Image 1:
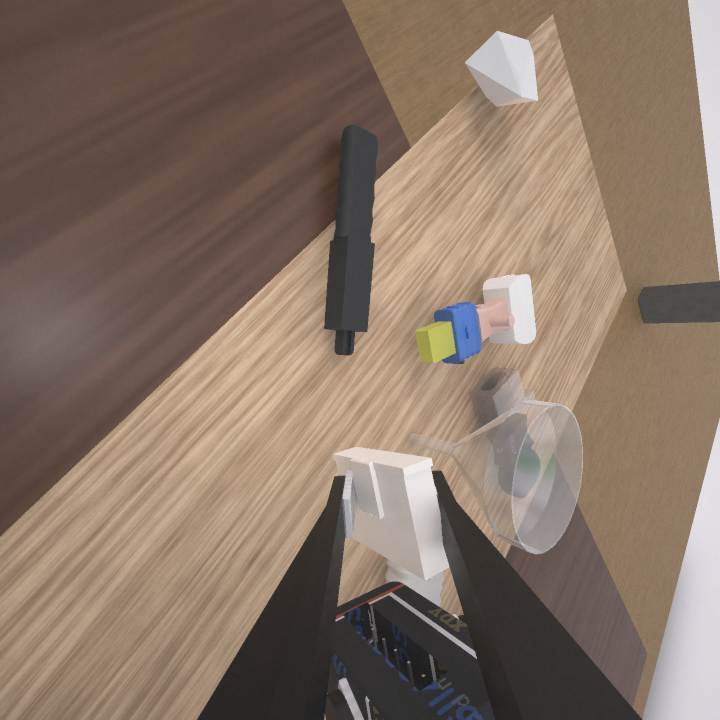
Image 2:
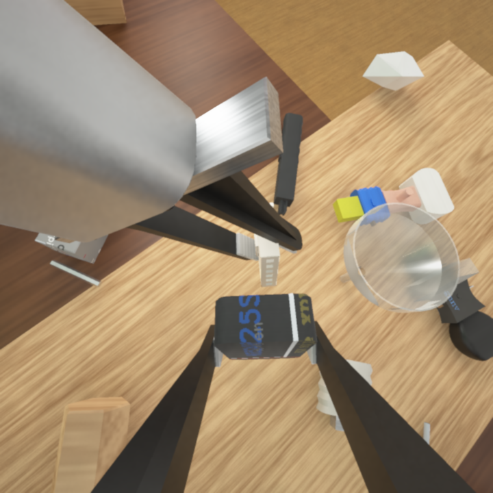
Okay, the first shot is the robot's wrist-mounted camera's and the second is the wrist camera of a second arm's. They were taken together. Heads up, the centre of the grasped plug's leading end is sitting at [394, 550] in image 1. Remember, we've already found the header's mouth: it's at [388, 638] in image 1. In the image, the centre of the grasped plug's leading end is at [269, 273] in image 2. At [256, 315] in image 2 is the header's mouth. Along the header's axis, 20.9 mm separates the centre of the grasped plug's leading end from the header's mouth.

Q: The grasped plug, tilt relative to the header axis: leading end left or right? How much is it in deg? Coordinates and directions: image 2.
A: 2.6° right

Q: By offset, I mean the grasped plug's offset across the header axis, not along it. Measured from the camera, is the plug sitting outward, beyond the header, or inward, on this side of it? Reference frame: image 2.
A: Outward

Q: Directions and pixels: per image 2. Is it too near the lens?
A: No

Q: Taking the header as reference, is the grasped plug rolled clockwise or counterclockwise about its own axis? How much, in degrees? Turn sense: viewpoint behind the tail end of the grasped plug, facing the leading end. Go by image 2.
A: 0.2° clockwise

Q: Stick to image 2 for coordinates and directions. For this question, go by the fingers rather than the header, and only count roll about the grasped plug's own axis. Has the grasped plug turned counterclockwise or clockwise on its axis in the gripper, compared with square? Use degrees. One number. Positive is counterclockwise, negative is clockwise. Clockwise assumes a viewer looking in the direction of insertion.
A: +31.5

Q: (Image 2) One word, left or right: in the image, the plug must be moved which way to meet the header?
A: left

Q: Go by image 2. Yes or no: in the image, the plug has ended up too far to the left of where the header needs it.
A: No
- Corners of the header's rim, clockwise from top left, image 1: [342, 614], [366, 602], [449, 670], [419, 691]
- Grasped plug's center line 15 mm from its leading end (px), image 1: [384, 499]
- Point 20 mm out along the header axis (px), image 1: [376, 565]
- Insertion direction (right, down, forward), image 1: [0.16, 0.99, -0.05]
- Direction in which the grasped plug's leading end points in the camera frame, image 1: [0.20, 0.98, -0.03]
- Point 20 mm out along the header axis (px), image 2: [254, 274]
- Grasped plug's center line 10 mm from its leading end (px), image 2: [267, 255]
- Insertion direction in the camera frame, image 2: [0.02, 0.88, -0.47]
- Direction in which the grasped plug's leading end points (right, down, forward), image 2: [0.07, 0.88, -0.47]
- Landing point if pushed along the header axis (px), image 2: [272, 316]
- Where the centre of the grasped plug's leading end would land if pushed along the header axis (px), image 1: [406, 624]
